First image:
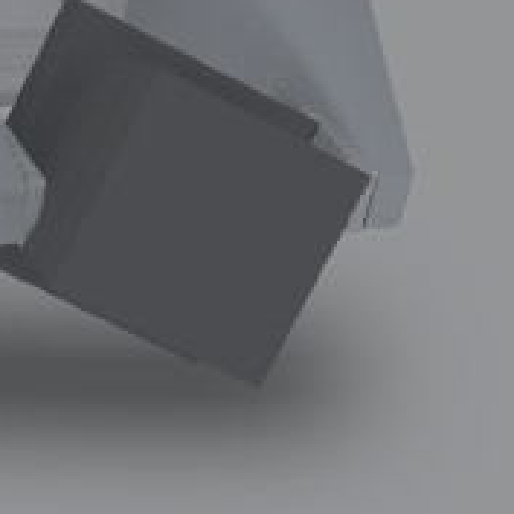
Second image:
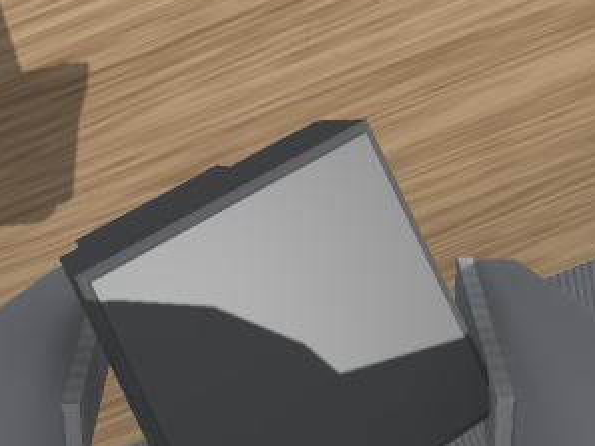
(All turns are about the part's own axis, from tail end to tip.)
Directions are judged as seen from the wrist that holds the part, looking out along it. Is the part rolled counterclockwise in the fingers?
Yes
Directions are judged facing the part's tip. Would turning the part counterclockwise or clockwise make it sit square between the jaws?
Counterclockwise
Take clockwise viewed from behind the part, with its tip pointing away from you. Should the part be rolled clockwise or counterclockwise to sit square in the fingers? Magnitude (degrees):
Clockwise, 25.9°
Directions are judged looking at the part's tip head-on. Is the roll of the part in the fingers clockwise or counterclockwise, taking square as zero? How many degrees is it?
Clockwise, 25.9°
